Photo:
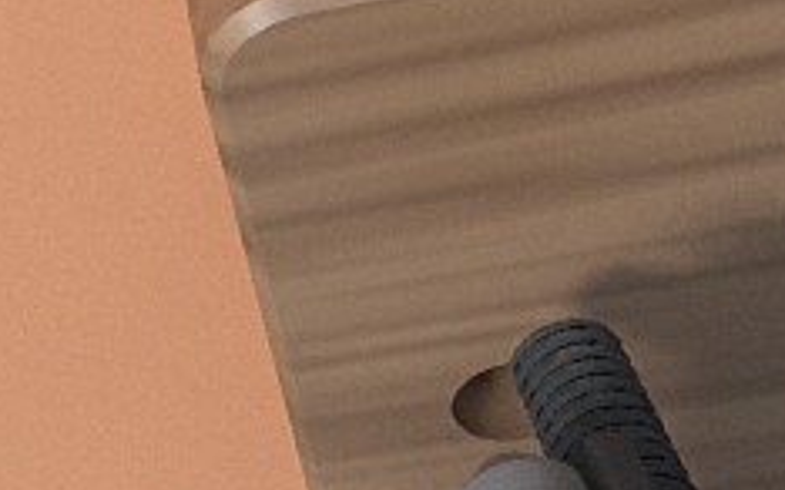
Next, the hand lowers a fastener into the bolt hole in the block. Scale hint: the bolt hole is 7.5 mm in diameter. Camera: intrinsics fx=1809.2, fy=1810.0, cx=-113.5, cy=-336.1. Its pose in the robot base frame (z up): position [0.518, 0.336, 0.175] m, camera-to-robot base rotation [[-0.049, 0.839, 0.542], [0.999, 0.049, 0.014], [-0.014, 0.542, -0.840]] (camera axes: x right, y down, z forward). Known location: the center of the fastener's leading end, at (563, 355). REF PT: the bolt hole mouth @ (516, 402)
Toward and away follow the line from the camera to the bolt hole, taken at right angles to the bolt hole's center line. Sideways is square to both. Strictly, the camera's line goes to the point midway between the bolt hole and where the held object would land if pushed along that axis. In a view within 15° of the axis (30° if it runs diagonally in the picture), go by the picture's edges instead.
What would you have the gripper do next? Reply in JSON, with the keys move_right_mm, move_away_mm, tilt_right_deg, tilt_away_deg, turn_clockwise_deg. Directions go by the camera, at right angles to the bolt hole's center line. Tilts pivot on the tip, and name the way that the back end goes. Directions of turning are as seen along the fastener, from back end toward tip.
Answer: {"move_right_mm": -3.2, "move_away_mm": 11.9, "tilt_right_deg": -5, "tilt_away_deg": 2, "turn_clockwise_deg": 0}
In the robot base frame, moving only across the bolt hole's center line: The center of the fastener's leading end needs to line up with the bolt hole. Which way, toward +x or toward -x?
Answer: +x
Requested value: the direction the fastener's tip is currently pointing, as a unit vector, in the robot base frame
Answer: [0.07, -0.07, -1.00]
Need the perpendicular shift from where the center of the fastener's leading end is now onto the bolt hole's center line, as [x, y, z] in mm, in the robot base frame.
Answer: [12.2, 2.1, 0.0]
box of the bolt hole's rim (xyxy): [451, 362, 582, 440]
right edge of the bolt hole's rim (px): (581, 388)
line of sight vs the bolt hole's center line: 57°
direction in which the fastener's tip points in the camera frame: [-0.06, -0.49, 0.87]
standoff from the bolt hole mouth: 5.8 mm
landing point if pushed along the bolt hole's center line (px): (531, 263)
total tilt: 6°
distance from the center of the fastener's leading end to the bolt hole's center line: 12.3 mm
